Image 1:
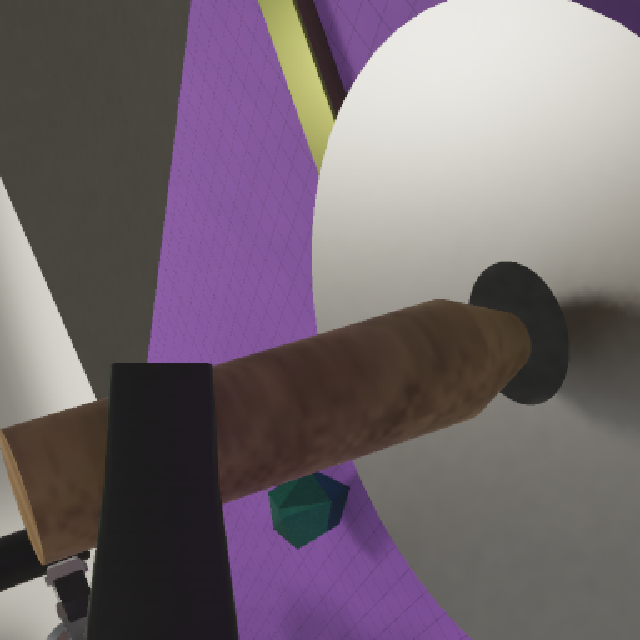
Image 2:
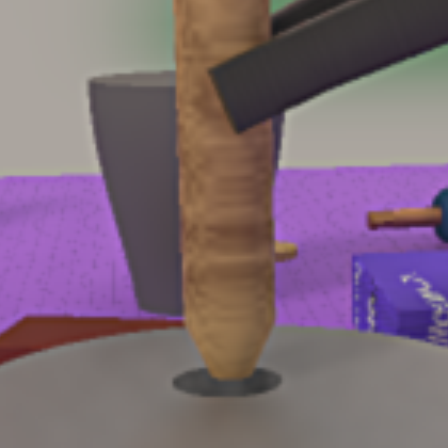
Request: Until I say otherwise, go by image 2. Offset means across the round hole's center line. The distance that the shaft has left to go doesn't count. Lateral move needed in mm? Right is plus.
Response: -1.0 mm

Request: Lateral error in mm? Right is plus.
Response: 1.0 mm
